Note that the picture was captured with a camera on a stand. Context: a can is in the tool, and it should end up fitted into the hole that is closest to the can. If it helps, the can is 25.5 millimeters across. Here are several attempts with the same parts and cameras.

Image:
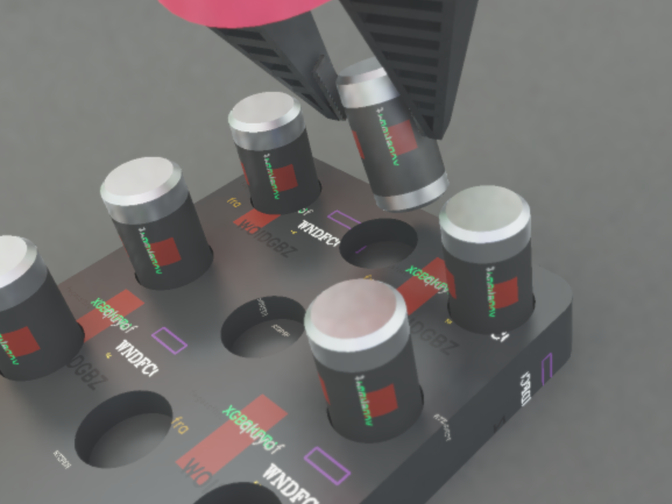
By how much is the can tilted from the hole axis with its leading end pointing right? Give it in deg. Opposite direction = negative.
8
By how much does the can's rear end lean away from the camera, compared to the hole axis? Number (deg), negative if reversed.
15

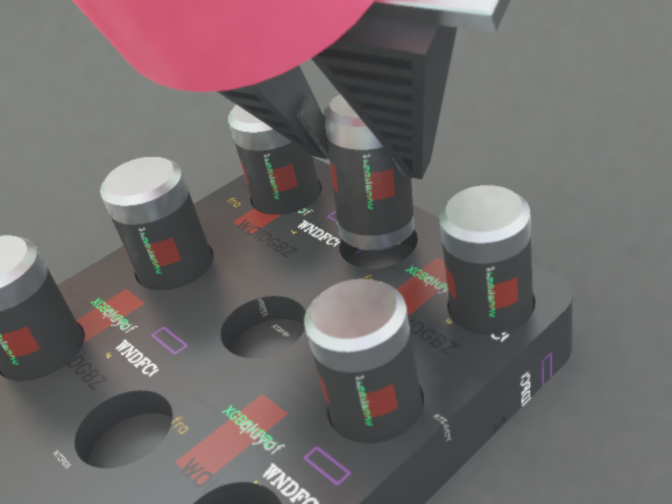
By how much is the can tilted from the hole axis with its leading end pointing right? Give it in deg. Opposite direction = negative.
-5
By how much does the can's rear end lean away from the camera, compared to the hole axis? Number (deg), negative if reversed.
5
